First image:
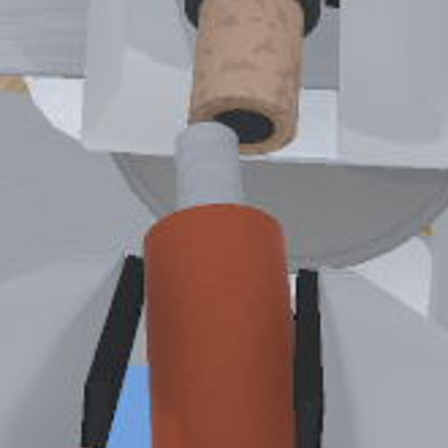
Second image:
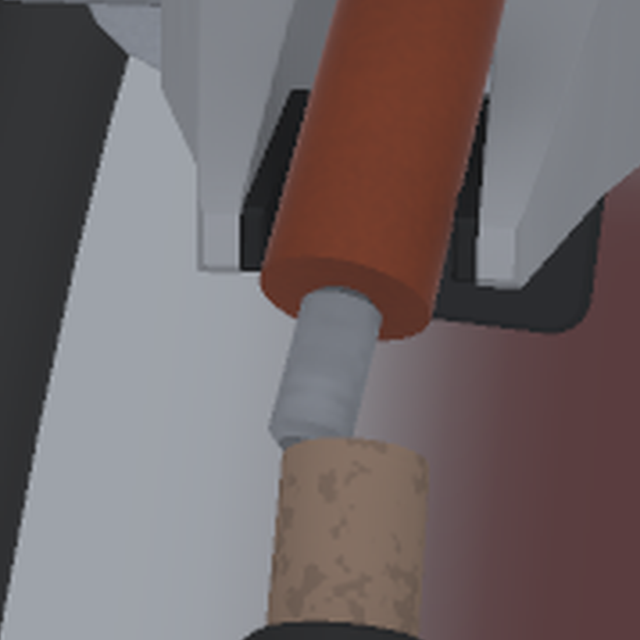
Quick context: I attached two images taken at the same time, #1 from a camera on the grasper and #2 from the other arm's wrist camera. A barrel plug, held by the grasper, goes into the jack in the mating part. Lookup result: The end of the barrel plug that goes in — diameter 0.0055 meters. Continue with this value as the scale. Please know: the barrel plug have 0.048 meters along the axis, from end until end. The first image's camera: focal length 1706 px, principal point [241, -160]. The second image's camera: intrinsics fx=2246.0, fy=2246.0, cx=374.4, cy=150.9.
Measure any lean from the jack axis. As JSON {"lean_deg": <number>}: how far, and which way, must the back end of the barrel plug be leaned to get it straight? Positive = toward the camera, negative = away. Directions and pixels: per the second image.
{"lean_deg": 2.6}
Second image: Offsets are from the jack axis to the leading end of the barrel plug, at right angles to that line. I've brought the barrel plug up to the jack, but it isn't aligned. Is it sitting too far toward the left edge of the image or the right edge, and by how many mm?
The left edge, 3 mm
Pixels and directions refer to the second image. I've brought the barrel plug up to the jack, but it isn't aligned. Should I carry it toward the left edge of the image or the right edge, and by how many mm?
The right edge, 3 mm
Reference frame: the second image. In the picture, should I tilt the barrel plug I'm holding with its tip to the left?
No
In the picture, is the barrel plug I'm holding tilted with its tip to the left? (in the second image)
Yes
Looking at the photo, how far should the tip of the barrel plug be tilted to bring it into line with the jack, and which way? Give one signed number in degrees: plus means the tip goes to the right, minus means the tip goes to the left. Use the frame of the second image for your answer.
8.7°
